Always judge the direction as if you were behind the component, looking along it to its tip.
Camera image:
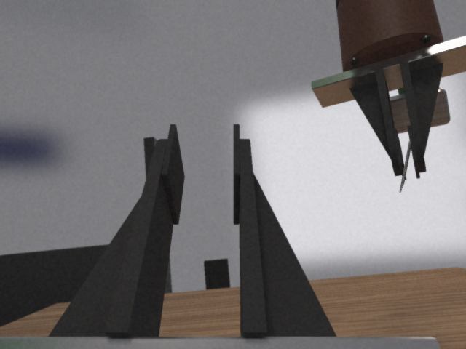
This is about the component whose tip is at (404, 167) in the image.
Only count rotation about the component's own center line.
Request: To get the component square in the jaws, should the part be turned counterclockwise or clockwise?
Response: clockwise

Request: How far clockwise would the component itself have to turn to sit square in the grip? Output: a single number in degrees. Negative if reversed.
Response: 18.7
